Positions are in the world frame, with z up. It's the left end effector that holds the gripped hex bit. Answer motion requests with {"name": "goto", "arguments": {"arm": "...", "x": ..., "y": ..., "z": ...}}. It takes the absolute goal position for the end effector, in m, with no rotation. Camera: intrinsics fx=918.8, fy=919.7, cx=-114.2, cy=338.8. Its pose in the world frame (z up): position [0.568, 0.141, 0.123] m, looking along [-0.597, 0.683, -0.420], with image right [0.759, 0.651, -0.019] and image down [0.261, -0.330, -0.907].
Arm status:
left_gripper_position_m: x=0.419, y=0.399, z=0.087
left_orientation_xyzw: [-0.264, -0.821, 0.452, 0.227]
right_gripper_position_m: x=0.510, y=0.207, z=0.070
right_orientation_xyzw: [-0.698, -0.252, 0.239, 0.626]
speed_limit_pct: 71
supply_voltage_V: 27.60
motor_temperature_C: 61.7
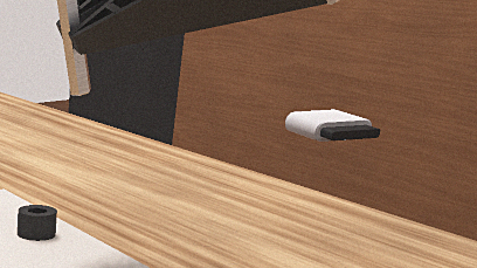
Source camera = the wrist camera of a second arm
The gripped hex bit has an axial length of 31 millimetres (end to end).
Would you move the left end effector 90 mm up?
{"name": "goto", "arguments": {"arm": "left", "x": 0.419, "y": 0.399, "z": 0.177}}
